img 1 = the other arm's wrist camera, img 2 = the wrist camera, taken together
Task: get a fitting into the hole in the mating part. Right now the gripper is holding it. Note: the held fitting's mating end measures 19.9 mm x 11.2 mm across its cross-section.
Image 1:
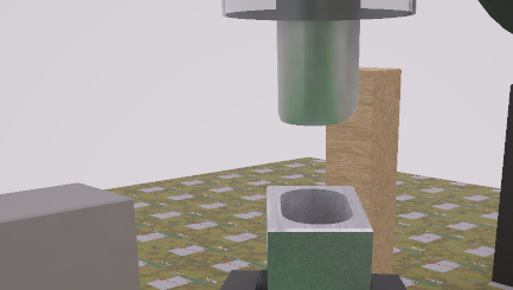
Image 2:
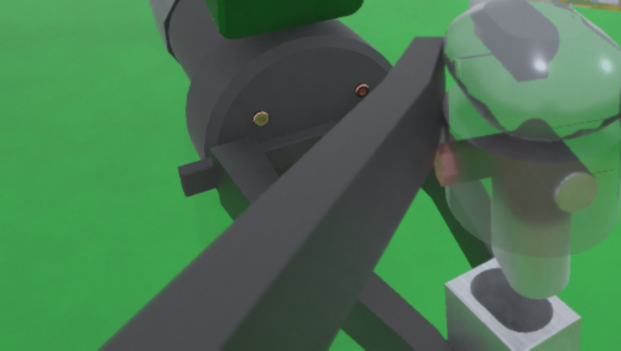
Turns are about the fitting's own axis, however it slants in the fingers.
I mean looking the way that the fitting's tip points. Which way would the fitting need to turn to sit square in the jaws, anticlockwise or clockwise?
clockwise
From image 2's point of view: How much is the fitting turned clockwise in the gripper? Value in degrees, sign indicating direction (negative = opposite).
-22.5
